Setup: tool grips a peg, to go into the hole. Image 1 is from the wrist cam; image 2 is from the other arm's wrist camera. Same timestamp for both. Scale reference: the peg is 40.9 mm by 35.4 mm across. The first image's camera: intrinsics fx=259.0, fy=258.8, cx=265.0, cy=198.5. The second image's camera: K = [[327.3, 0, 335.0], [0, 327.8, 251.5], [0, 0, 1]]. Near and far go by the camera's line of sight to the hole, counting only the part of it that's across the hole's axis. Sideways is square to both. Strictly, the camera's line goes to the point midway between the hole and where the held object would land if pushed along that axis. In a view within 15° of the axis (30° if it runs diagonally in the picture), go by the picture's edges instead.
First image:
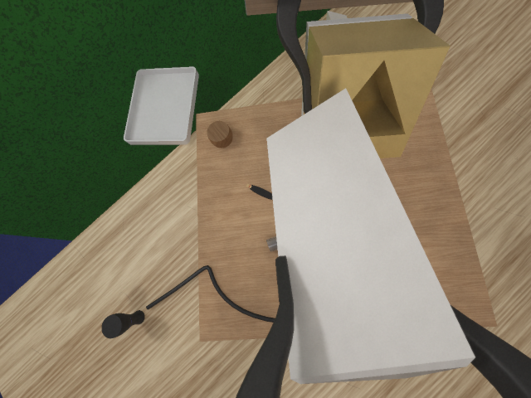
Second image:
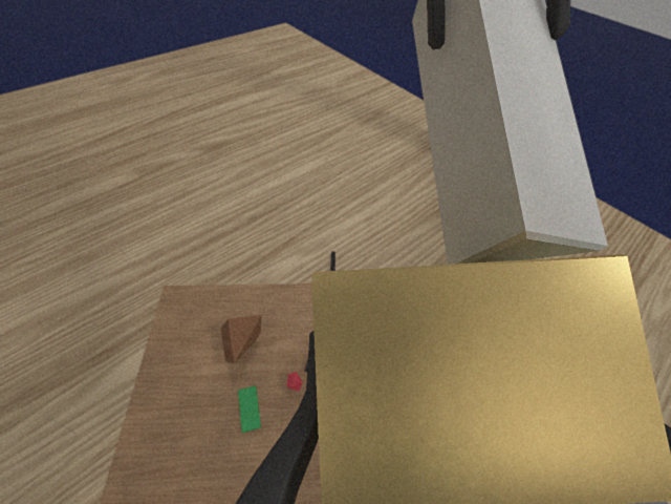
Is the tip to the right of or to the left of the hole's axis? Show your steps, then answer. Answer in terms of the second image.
Tip at [522, 255], hole at [424, 280]
Gap along the axis ≈ 5.2 mm
Pushed straight in, it lands at [525, 275]
Its miss has a component of 101.7 px to the right
Scale that way ≈ 4.27 px/mm
Offset = 101.7 / 4.27 = 23.8 mm
Final answer: right
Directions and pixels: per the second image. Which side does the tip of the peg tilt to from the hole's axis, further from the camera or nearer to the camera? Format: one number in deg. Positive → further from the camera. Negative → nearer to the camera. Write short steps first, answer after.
Tip at [522, 255]
50 mm back along its center line: [489, 88]
If it were straight, that would be at [494, 83]
The difference has a component of 3.3 px further from the camera
At about 2.08 px/mm, that's 3.3 / 2.08 = 1.6 mm
Its rear end leans asin(1.6 / 50) = 2° that way, so its tip points nearer to the camera
Final answer: -2
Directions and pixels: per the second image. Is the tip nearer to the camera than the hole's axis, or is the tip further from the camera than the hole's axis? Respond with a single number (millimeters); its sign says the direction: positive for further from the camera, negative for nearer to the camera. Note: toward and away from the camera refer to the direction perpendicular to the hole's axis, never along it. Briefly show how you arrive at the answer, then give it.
The second image: tip at [522, 255], hole at [424, 280]
The first image: tip at [315, 130], hole at [368, 115]
Let g be the gap along the axis, d the offset away from the second image's camera, and s the offset to the right in the second image
s ≈ 23.8 mm
In the second image it looks 4.5 mm out along the axis: 1.0 g - 0.08 d + 0.01 s = 4.5
In the first image it looks -23.3 mm across the axis (right is positive): -0.85 d - 0.53 s = -23.3
Solving: g = 5.3 mm, d = 12.6 mm
Final answer: 12.6
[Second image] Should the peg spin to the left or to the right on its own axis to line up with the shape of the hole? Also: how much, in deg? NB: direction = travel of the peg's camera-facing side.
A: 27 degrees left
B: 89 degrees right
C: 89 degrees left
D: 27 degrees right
D
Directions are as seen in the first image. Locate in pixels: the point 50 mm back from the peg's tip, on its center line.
[339, 215]
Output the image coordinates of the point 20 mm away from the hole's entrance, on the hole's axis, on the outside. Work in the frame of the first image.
[382, 141]
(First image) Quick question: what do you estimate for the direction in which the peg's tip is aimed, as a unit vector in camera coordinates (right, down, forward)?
[-0.06, -0.79, 0.61]
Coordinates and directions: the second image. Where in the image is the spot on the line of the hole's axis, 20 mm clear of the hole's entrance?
[415, 203]
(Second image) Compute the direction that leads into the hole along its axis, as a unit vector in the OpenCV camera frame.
[0.06, 0.98, -0.18]
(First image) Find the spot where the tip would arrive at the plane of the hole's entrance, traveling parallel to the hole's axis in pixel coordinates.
[313, 124]
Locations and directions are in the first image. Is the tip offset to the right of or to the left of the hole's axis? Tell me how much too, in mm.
left, 24.9 mm
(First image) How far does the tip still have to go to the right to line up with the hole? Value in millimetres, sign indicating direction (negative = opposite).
24.9
